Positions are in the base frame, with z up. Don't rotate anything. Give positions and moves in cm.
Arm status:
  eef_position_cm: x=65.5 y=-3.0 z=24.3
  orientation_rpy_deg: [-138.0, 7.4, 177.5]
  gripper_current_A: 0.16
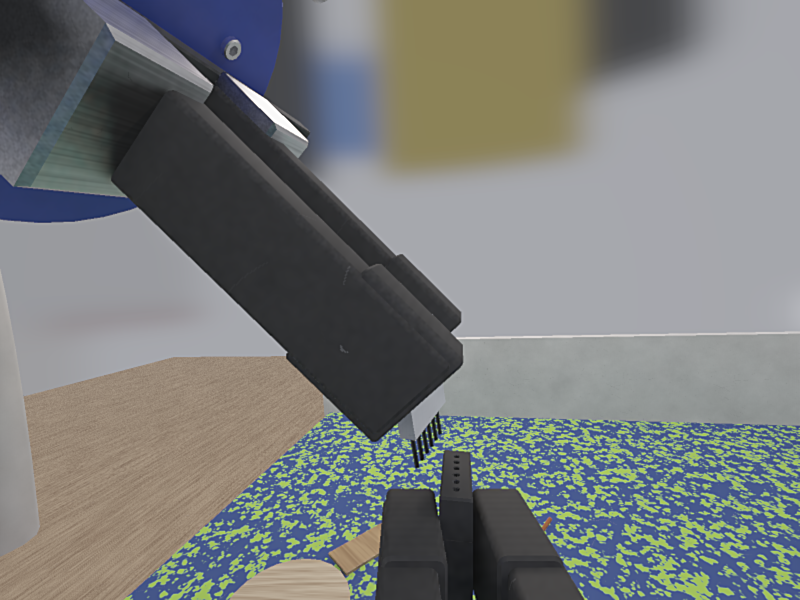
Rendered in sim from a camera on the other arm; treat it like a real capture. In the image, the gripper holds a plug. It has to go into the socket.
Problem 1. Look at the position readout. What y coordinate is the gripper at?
-3.0
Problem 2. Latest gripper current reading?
0.16 A
